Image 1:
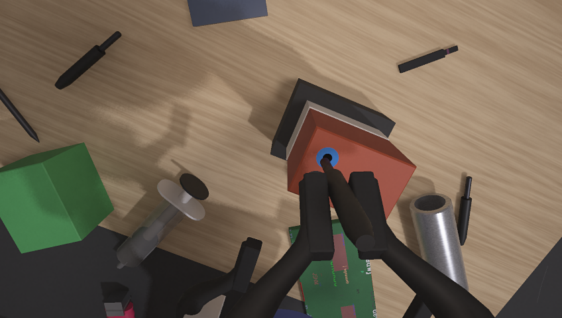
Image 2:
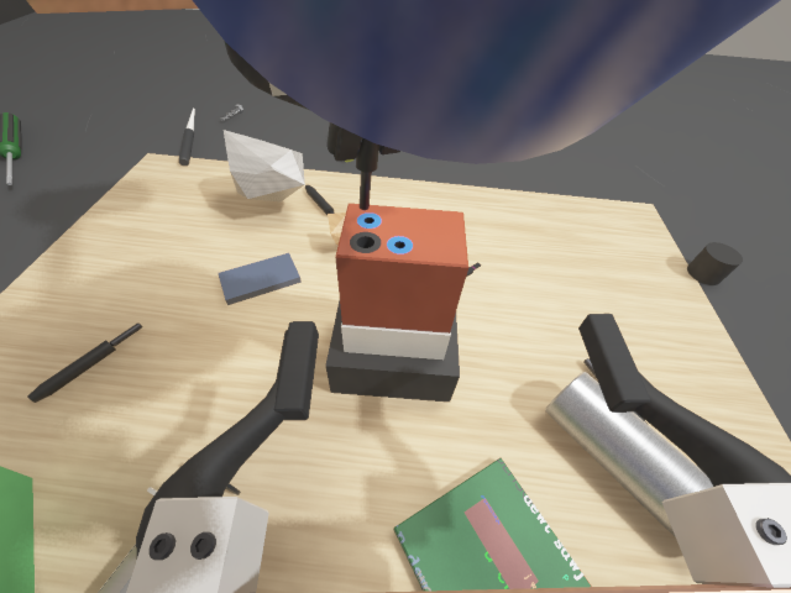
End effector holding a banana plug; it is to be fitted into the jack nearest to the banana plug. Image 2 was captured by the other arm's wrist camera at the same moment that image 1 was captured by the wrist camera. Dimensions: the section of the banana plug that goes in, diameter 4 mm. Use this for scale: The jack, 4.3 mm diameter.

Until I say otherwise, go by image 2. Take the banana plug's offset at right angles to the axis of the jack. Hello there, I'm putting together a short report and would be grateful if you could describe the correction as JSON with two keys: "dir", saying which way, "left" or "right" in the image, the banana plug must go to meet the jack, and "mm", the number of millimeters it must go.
{"dir": "right", "mm": 2}

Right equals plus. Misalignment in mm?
-2 mm

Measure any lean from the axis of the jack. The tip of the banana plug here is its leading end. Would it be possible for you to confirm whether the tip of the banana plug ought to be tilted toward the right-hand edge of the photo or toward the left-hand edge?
It ought to be tilted toward the right-hand edge.
